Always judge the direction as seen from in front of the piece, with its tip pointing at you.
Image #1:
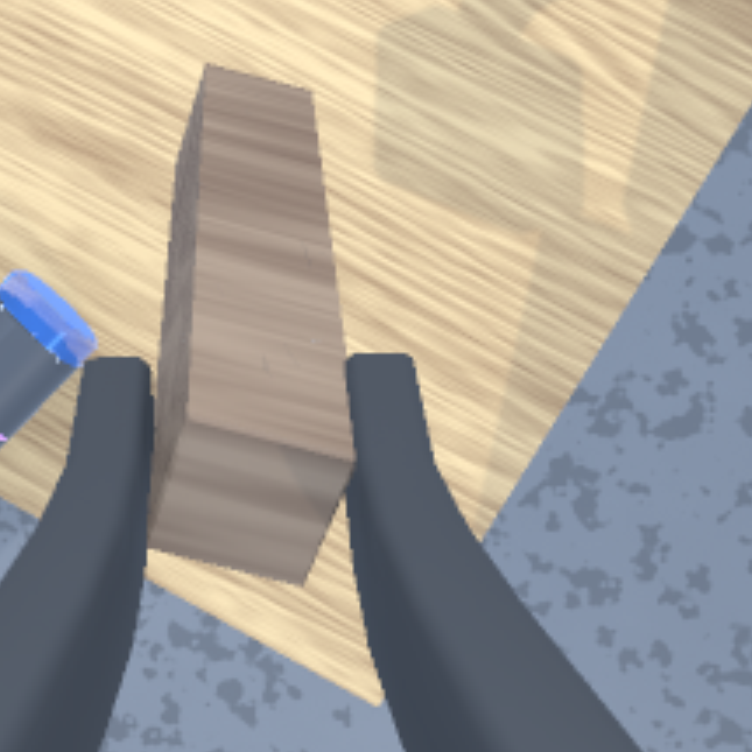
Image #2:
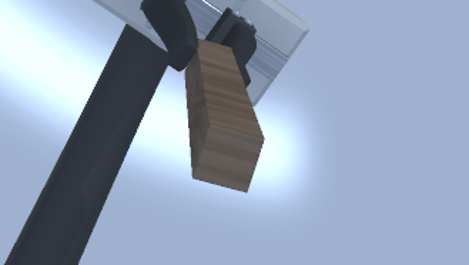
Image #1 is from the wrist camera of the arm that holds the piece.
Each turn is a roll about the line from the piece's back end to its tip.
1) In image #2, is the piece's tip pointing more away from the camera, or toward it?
toward

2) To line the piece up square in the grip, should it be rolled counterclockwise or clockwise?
clockwise

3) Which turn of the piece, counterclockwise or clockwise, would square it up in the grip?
clockwise
